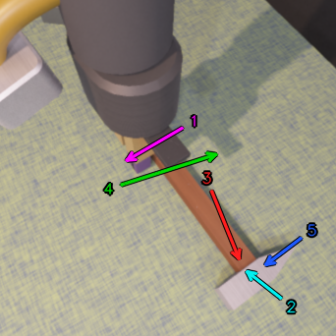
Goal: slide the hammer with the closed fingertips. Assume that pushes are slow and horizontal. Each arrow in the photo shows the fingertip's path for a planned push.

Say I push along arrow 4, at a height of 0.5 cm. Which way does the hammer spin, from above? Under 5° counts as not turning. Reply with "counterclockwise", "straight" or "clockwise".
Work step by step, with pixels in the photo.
The push goes from (121, 184) to (215, 154).
In the photo, it goes mostly right.
The center of mass is at (243, 265).
The push's line passes above the center of mass.
Pushing right, above the center of mass, turns it clockwise.
Answer: clockwise
